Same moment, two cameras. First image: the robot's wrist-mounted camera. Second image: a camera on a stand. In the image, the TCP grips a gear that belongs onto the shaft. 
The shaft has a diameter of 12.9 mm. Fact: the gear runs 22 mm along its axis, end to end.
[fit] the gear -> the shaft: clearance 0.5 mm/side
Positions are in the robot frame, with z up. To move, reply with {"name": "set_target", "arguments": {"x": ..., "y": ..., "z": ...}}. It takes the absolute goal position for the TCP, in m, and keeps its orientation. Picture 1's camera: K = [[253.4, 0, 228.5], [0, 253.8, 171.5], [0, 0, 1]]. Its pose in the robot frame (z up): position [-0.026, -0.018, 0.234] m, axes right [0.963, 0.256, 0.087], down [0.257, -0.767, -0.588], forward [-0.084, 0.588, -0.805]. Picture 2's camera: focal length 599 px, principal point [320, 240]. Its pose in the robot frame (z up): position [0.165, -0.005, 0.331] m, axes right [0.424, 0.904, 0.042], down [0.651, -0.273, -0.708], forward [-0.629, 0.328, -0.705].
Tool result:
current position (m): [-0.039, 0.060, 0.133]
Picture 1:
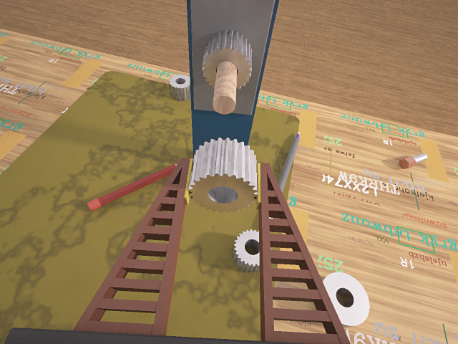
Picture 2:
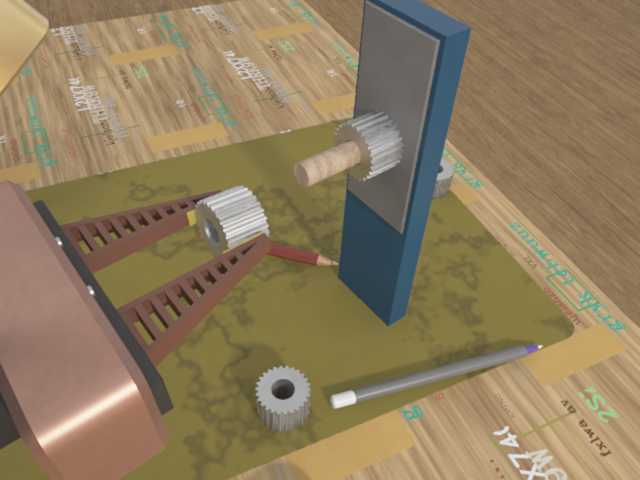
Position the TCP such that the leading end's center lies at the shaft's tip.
{"name": "set_target", "arguments": {"x": -0.049, "y": 0.091, "z": 0.142}}
